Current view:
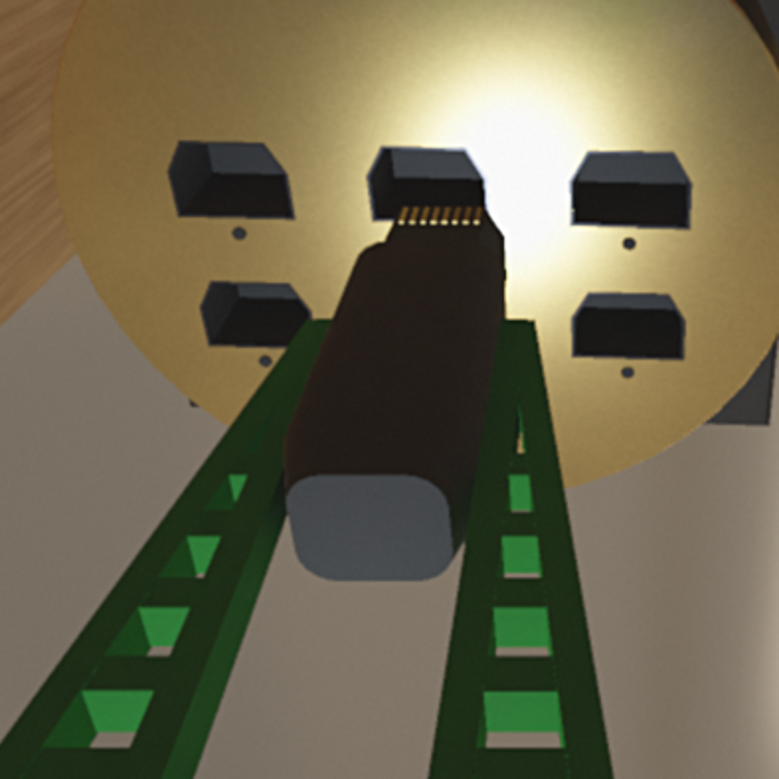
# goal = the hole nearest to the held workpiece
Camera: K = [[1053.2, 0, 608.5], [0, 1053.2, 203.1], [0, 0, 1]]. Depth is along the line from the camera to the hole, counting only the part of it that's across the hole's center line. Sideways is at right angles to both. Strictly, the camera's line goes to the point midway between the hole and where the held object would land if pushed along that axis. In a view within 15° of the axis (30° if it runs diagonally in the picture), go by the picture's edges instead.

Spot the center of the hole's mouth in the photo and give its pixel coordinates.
(427, 185)
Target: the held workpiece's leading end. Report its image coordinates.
(446, 241)
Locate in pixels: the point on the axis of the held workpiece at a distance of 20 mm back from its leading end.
(421, 336)
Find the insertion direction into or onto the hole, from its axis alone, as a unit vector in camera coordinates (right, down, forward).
[0.05, -0.50, 0.87]
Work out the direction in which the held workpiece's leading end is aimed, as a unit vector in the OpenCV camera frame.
[0.00, -0.48, 0.88]
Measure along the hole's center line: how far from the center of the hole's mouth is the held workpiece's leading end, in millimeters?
11.5 mm
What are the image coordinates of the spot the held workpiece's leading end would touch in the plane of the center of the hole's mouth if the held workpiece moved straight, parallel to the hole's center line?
(461, 196)
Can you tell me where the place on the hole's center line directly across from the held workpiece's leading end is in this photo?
(409, 230)
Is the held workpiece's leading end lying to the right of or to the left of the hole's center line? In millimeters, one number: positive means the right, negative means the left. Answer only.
4.8
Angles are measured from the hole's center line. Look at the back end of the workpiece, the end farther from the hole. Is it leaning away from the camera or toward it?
Toward it
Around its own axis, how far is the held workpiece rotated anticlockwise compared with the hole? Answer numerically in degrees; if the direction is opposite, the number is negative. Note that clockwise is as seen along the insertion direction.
0
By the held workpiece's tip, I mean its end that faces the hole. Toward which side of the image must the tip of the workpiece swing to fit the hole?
Right
